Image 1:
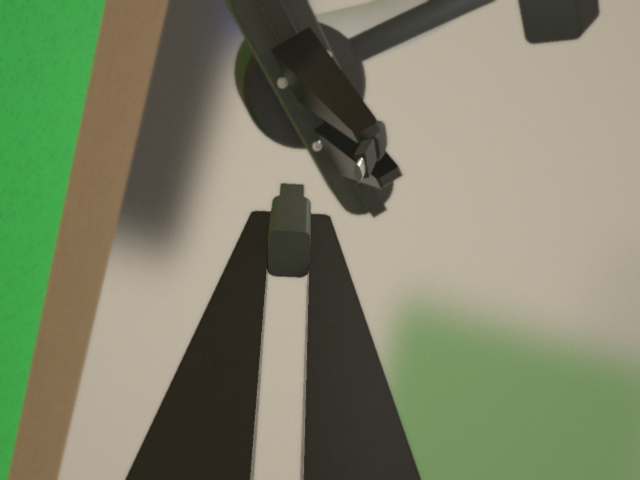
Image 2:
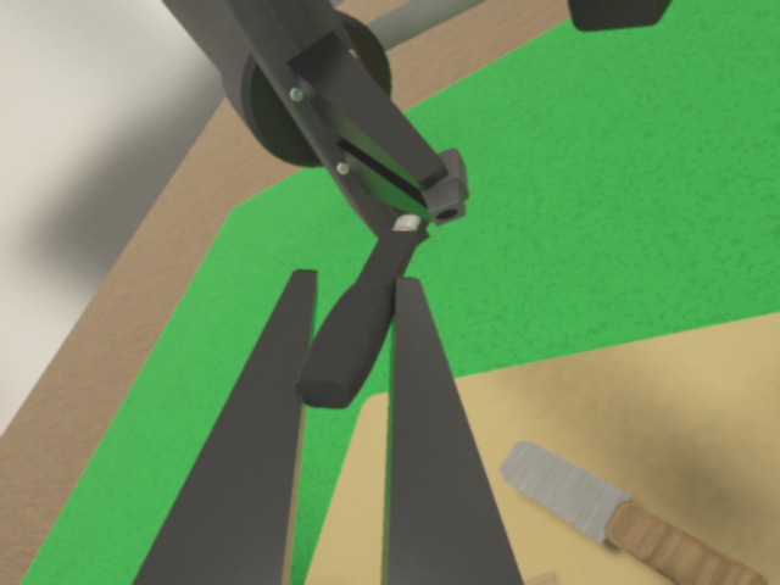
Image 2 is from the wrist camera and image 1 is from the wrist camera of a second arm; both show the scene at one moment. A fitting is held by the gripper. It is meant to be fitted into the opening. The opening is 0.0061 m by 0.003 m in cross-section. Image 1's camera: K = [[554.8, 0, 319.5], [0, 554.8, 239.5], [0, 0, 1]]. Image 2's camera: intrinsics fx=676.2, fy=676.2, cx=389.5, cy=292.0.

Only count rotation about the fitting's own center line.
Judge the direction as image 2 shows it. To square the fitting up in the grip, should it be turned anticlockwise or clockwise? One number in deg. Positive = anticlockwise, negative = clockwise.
-14

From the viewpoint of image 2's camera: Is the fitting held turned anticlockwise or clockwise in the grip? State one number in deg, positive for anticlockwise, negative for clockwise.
14

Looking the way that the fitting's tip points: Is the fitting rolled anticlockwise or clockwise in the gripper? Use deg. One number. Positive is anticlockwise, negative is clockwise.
14

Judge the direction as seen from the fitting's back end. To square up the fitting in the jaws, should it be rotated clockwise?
yes
